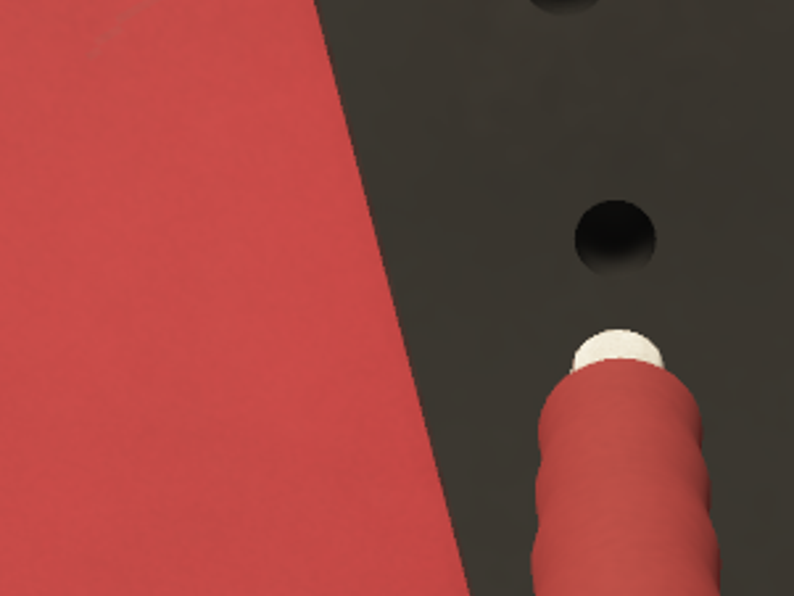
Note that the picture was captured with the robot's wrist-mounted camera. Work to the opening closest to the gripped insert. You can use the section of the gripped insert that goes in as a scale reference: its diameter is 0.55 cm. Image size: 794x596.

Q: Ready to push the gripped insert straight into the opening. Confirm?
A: Not yet. Shift the gripped insert 1.4 mm farther from the camera. Then guide it straight in.
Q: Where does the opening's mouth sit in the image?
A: (615, 239)
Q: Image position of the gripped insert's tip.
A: (618, 371)
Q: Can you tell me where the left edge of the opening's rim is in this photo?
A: (574, 241)
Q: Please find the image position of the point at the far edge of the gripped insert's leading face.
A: (620, 414)
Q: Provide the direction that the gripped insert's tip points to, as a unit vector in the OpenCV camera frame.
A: [-0.06, -0.48, 0.87]
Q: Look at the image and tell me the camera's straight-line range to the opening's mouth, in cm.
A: 13.3 cm
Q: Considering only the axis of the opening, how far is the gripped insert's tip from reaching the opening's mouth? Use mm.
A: 28.2 mm
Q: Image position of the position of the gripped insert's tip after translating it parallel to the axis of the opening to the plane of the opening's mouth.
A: (611, 221)
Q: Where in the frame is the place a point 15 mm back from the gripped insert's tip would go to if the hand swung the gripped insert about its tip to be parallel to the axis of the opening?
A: (622, 484)
